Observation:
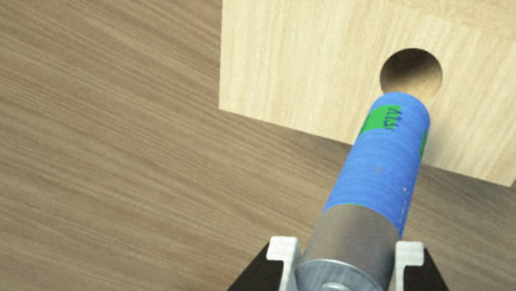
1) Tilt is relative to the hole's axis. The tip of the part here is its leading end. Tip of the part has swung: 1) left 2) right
2

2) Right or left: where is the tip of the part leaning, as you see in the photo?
right

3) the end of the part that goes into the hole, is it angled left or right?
right

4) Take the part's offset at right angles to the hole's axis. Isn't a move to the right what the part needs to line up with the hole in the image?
Yes

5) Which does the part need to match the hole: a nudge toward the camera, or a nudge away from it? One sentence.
It needs a nudge toward the camera.

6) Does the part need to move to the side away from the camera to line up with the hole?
No
